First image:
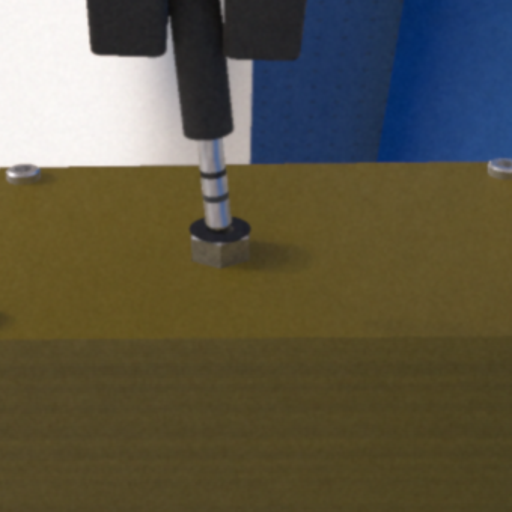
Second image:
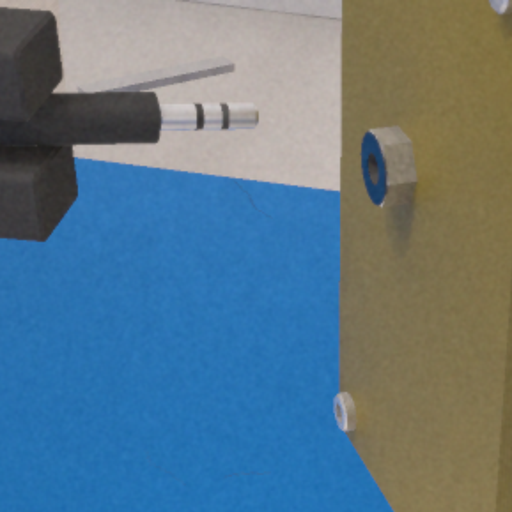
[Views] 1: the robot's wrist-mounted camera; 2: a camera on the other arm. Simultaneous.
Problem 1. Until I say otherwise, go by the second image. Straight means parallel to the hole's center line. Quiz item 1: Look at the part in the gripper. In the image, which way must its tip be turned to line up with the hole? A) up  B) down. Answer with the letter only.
A
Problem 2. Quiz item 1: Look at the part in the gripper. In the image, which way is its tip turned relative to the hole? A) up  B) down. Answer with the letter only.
B
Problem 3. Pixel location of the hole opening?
(373, 168)
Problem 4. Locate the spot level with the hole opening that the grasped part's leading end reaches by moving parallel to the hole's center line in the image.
(325, 108)
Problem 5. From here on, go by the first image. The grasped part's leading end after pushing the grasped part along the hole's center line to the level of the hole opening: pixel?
(219, 290)
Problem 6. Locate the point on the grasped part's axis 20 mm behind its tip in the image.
(203, 88)
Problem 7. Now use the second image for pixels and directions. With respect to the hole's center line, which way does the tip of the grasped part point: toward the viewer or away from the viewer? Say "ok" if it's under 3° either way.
ok
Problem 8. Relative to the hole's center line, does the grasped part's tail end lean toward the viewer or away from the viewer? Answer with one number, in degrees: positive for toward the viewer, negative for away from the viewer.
+1
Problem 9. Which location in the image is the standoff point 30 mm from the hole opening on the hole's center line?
(147, 196)
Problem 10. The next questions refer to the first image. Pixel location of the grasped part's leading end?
(219, 225)
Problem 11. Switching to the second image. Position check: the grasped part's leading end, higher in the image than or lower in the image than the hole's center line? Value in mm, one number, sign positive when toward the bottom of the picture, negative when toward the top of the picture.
-8.7
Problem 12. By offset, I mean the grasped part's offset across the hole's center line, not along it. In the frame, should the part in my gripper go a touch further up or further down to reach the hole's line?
down
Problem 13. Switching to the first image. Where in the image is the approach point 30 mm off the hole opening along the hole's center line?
(217, 43)
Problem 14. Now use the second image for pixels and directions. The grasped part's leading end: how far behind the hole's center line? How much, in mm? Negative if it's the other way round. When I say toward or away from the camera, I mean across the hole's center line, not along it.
+17.7
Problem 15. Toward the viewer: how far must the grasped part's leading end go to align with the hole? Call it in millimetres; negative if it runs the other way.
+17.7
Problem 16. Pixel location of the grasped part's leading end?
(256, 115)
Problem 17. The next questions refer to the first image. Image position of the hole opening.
(220, 228)
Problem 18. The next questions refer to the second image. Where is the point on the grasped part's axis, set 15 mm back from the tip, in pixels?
(147, 117)
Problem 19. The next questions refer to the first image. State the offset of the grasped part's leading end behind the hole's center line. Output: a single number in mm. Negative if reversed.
-19.7
